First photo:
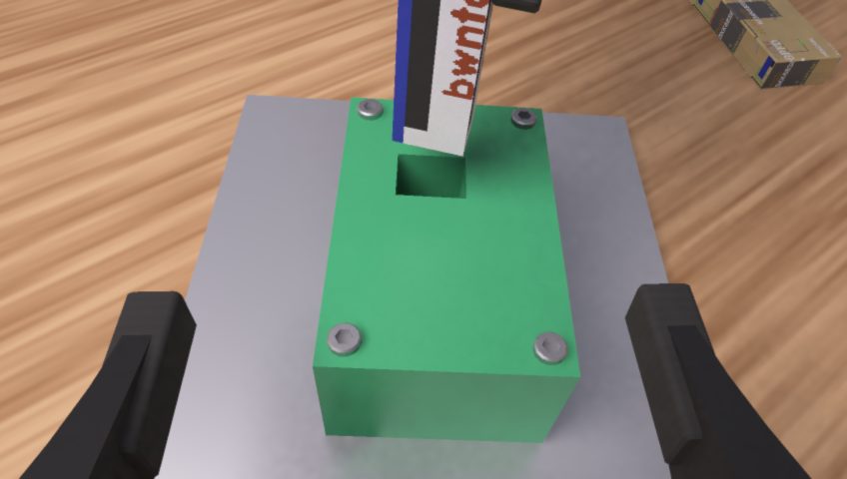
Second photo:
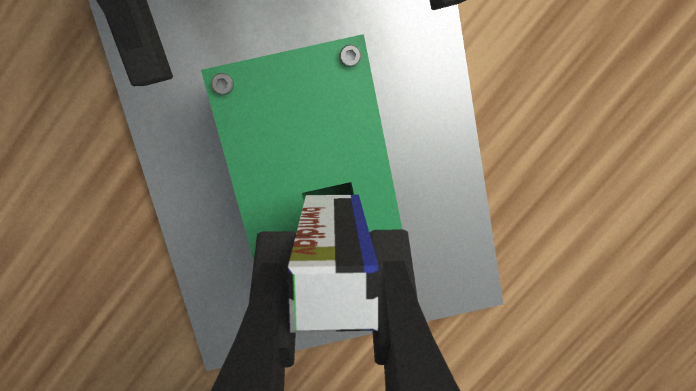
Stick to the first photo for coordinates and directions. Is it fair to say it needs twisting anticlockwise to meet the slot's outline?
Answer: Yes
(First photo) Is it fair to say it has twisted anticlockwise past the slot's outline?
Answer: No
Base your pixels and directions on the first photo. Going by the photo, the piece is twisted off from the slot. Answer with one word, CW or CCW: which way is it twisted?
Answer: CW
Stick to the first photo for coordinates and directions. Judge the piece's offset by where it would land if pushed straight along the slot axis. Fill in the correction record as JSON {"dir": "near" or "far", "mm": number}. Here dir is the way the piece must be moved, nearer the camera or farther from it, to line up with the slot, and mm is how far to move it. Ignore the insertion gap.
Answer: {"dir": "far", "mm": 1.2}
